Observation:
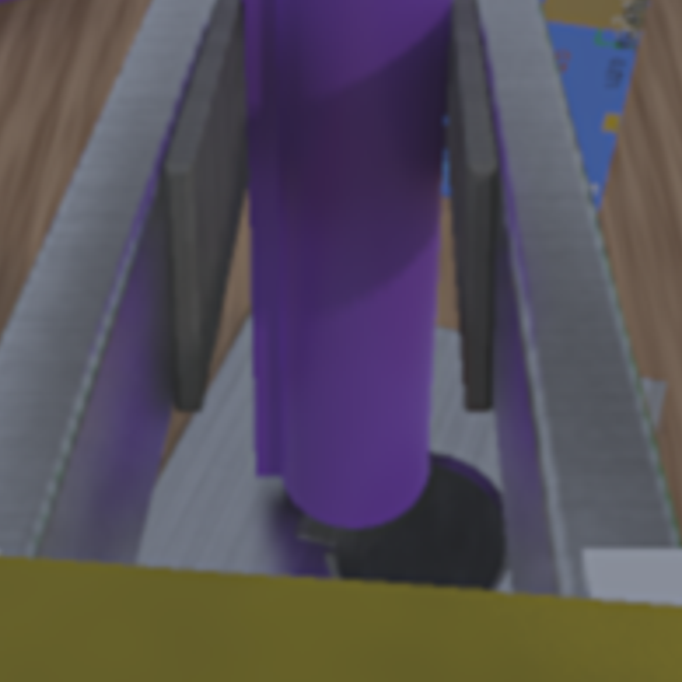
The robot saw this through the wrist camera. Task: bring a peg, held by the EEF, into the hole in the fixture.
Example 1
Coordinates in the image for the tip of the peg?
(354, 468)
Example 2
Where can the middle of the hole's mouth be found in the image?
(419, 534)
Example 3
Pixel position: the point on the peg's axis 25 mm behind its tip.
(358, 261)
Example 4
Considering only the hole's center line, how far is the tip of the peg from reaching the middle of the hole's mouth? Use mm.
2.1 mm
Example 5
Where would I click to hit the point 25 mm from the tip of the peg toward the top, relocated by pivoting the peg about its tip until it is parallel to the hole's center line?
(336, 276)
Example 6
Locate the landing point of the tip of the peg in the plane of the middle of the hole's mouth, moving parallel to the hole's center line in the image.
(355, 482)
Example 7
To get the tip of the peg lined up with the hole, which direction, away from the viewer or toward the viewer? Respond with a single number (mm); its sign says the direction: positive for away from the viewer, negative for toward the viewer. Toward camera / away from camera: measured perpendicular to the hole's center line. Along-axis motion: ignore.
-5.9
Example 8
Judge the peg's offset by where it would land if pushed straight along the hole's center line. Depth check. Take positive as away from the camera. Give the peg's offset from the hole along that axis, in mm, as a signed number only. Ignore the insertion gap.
+5.9
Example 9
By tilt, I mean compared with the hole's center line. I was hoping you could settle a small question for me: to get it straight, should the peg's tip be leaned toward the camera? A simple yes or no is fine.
No
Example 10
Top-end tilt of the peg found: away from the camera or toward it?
The top end is tilted 3° away from the camera.
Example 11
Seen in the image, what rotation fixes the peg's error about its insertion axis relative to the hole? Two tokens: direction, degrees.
clockwise 20
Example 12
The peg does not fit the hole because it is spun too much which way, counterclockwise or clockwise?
counterclockwise
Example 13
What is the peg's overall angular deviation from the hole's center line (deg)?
6 degrees
